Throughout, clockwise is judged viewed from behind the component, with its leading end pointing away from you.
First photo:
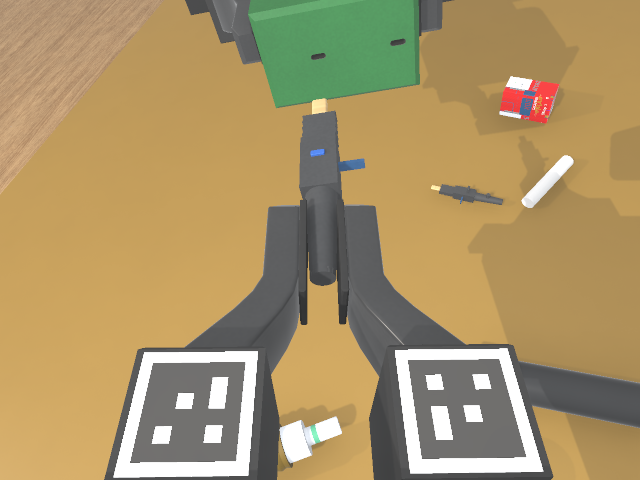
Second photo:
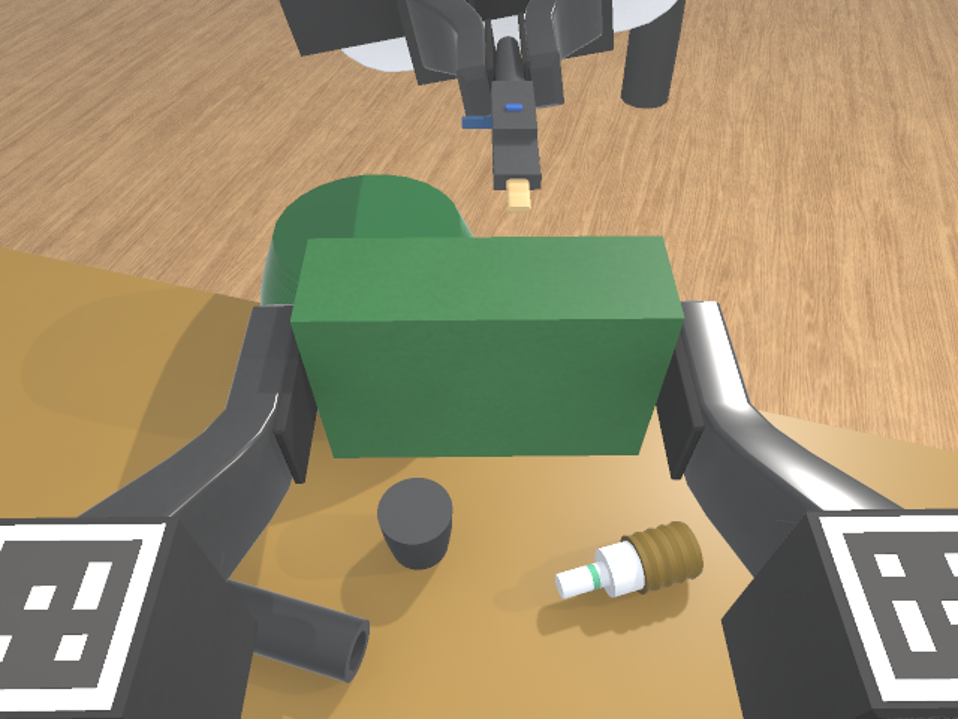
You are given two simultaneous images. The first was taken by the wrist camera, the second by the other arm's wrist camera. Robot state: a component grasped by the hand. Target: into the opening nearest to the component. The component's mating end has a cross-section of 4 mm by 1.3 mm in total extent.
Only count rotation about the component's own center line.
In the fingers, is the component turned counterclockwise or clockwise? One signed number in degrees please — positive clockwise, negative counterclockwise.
-10

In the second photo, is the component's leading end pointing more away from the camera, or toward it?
Toward
